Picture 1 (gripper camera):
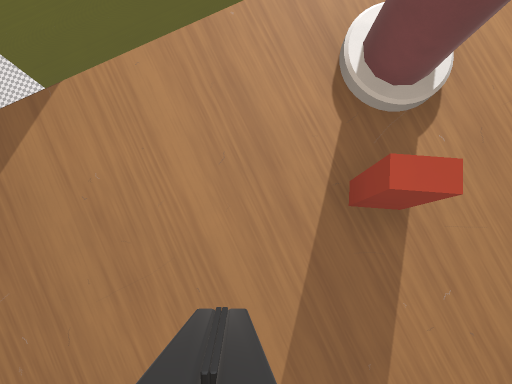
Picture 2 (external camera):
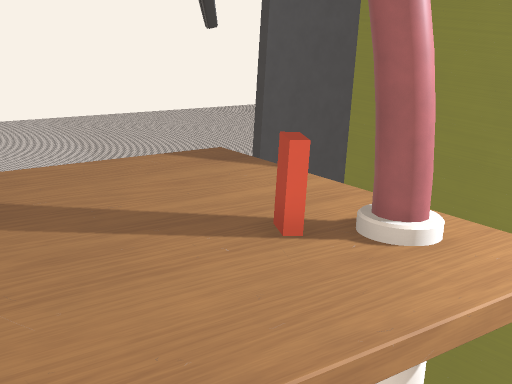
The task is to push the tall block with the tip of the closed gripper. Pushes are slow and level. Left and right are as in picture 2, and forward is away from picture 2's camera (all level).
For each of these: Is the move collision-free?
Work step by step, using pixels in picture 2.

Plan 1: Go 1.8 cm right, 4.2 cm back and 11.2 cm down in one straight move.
Path of the gripper's tip: [211, 27] to [221, 139]
Height above the table: 19.4 cm to 8.1 cm
Nothing is in the way.
Answer: Yes.
